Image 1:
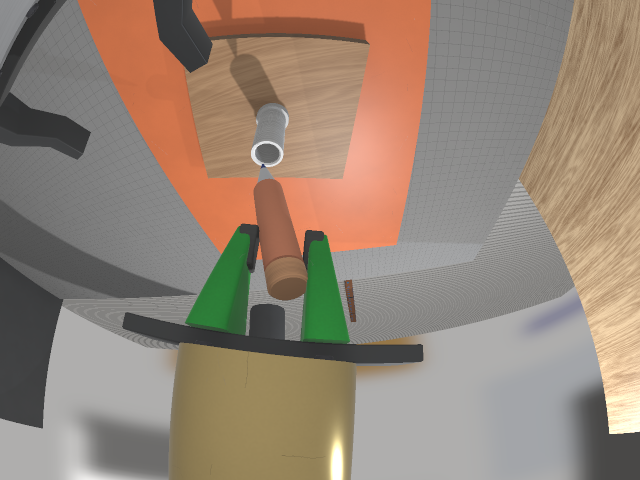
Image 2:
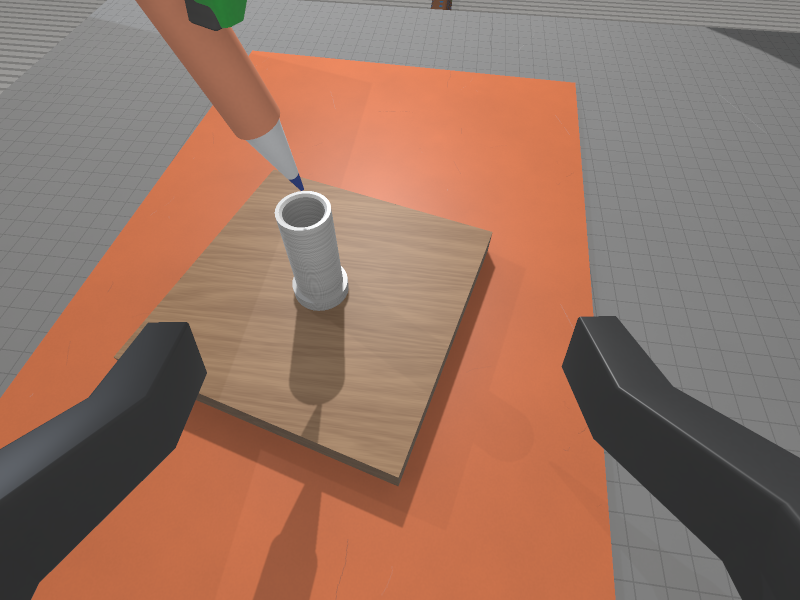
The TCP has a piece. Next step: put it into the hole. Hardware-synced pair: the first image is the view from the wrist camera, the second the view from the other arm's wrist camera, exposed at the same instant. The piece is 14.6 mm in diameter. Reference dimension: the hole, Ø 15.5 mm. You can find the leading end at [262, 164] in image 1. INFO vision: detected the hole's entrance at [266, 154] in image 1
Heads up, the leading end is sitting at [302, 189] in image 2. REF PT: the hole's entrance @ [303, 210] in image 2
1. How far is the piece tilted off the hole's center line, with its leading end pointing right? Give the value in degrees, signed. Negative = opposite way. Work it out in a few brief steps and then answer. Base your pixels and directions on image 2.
Leading end at [302, 189]
50 mm back along its center line: [213, 55]
If it were straight, that would be at [266, 34]
The difference has a component of 57.0 px left
At about 4.16 px/mm, that's 57.0 / 4.16 = 13.7 mm
Its rear end leans asin(13.7 / 50) = 16° that way, so its leading end points right
Answer: +16
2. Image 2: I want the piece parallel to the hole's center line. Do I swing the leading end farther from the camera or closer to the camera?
closer
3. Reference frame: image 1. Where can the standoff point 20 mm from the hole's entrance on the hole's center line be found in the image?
[264, 175]
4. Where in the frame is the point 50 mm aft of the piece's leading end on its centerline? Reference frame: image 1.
[273, 216]
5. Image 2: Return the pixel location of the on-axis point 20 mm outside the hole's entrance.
[292, 164]
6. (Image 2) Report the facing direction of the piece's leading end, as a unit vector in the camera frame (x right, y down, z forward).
[0.24, 0.44, 0.86]
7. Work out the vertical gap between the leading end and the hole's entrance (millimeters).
10.1 mm
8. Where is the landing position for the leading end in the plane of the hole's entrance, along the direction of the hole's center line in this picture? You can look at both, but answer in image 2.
[307, 210]
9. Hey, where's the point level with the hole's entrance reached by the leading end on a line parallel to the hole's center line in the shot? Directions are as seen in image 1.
[264, 154]
